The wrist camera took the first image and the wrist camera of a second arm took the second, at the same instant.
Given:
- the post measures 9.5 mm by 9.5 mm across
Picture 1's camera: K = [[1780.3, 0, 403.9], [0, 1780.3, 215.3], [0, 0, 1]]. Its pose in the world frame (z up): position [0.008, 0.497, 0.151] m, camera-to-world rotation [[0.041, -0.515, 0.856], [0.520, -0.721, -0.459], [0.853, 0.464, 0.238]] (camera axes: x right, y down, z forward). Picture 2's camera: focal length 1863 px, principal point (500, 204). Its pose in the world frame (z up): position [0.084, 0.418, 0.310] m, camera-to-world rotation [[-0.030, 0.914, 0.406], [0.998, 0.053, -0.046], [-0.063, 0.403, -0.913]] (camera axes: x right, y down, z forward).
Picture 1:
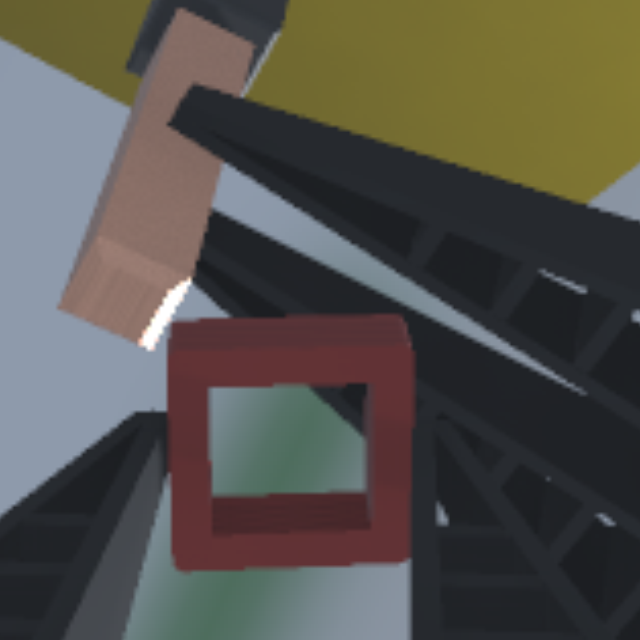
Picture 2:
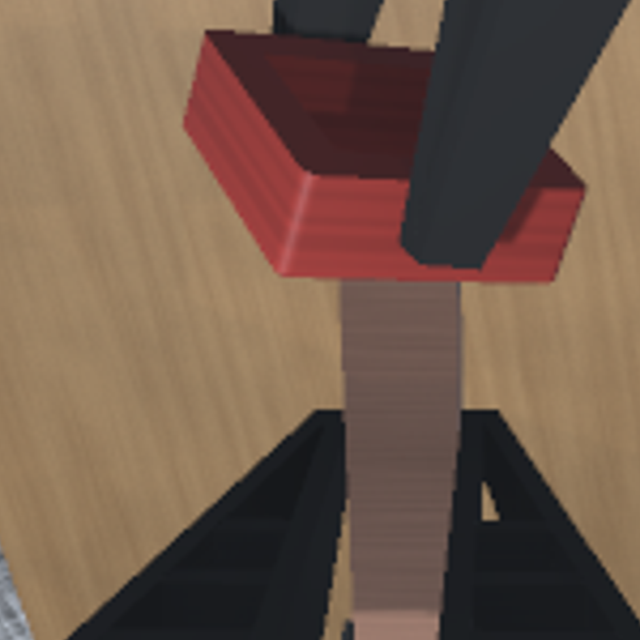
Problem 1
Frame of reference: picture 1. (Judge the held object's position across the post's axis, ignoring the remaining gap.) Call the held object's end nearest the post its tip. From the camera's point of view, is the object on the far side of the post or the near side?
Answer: The far side
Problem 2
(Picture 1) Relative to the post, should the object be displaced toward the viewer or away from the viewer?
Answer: Toward the viewer
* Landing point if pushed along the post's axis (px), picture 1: (293, 391)
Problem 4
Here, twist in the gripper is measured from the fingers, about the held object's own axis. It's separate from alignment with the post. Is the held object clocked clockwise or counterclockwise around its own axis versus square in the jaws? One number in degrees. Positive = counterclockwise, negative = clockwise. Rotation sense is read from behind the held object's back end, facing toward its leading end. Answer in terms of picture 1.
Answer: 1
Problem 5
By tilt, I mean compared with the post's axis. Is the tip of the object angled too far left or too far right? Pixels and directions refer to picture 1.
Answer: Too far left
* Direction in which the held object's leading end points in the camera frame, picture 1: [-0.10, -0.31, 0.94]
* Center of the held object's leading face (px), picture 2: (364, 203)
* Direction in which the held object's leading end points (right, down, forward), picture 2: [-0.29, 0.87, 0.41]
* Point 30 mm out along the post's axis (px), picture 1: (49, 527)
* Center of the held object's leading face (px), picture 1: (288, 423)
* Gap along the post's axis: 4.7 mm
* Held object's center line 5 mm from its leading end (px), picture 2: (383, 141)
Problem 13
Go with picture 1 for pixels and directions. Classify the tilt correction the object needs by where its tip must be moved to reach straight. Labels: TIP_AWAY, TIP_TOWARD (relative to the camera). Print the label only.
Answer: TIP_TOWARD
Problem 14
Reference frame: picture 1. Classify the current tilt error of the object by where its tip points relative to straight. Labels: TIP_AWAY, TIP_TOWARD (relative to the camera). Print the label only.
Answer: TIP_AWAY
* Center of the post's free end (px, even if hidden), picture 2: (398, 164)
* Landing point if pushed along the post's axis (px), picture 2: (366, 263)
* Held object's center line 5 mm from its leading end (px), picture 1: (290, 447)
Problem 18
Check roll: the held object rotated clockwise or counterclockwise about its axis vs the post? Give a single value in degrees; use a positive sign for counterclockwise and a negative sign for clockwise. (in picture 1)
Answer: 27
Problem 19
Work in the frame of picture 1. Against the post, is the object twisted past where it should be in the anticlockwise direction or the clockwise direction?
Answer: anticlockwise
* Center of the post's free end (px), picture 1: (121, 302)
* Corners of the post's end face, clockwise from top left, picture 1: (101, 261), (169, 291), (140, 342), (73, 313)
